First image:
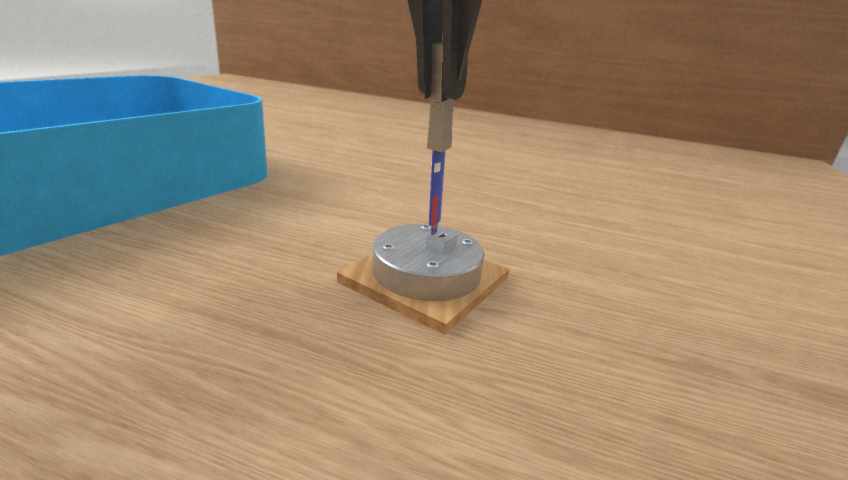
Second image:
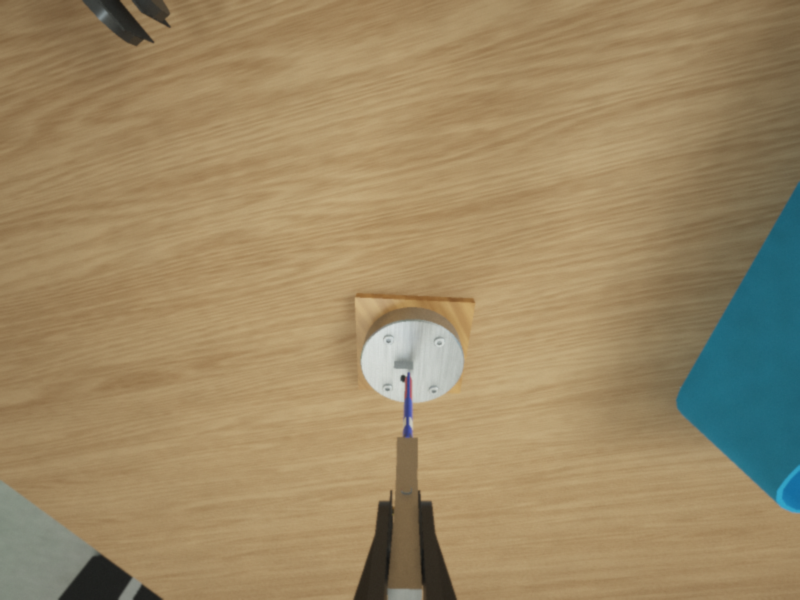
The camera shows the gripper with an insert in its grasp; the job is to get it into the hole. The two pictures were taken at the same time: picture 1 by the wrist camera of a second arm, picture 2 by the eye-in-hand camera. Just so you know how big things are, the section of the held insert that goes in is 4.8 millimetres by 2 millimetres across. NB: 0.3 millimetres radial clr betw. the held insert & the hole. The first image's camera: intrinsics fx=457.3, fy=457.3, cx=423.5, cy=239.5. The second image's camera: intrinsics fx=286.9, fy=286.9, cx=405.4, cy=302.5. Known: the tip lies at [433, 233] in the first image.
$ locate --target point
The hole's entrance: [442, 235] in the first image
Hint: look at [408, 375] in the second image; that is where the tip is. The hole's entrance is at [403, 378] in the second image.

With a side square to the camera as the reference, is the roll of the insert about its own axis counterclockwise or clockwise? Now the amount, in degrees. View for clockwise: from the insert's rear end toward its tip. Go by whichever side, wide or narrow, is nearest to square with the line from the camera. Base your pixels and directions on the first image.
Can't tell exactly from this view: somewhere between 38 degrees clockwise and 13 degrees counterclockwise. A closer look or another angle would help.

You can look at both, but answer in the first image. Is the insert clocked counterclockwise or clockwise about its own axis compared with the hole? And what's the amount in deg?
Can't tell exactly from this view: probably between 17 degrees clockwise and 16 degrees counterclockwise. A closer look or another angle would help.

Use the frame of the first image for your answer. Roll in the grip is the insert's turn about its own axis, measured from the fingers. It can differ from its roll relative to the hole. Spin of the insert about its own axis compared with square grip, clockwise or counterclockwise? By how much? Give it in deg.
Unclear from this view: probably between 17 degrees clockwise and 16 degrees counterclockwise. A closer look or another angle would help.

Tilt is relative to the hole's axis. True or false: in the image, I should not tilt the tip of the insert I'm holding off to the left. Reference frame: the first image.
False

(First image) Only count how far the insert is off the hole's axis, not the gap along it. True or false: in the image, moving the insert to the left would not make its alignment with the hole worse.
False

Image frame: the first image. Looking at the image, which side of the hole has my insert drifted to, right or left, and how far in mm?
Left, 4.6 mm

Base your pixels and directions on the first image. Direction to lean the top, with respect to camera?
Away from the camera.

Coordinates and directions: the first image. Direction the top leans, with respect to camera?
Toward the camera.

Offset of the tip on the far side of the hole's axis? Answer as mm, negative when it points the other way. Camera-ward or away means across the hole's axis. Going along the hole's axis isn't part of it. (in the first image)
-2.0
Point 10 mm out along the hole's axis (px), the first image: [444, 218]
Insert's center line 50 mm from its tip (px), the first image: [439, 140]
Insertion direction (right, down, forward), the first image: [-0.08, 0.90, 0.44]
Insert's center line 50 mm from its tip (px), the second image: [407, 454]
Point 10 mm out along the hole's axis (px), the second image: [402, 391]
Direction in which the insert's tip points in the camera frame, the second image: [0.02, -0.36, 0.93]
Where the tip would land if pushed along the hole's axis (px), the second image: [408, 373]
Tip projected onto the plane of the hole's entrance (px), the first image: [433, 236]
